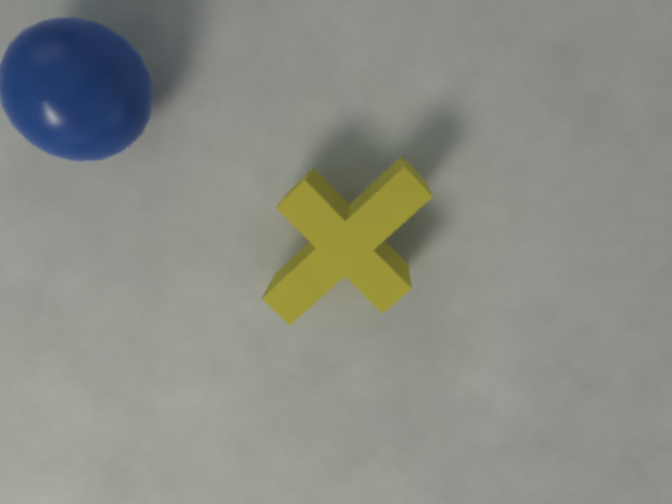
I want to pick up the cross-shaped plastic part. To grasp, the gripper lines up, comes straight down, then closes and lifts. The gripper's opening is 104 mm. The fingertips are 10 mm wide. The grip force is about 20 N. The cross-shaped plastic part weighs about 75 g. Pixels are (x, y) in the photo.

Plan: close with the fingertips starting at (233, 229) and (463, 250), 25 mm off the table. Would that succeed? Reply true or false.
true
